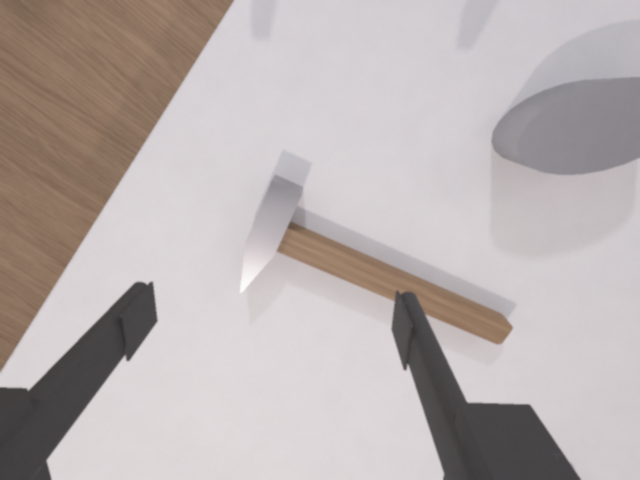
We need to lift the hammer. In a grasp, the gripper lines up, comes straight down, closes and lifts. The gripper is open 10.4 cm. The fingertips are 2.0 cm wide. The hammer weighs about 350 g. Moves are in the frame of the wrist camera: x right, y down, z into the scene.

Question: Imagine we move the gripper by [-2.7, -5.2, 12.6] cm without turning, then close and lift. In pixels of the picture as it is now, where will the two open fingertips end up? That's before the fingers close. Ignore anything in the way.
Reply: [190, 206] and [327, 211]

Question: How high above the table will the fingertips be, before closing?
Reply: 0.8 cm

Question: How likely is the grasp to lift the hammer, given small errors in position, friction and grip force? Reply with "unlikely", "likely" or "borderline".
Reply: likely

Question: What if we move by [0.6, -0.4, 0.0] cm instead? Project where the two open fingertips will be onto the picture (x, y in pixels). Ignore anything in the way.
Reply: [169, 292] and [407, 301]

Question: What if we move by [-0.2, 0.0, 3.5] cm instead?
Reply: [180, 291] and [377, 298]

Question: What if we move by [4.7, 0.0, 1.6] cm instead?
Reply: [269, 296] and [485, 304]

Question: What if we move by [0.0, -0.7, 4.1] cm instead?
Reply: [187, 276] and [379, 283]
